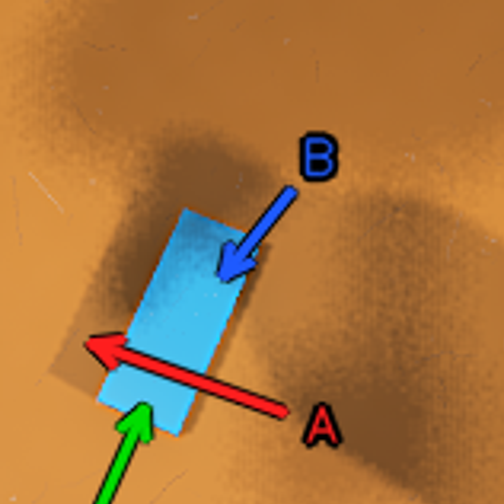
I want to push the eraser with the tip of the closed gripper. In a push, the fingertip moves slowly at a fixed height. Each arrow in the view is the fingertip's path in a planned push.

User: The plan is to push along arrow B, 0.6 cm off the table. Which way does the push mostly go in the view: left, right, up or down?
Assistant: down

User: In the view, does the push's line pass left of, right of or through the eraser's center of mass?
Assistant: Through it

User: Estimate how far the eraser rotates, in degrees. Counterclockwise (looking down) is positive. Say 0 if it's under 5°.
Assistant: 0
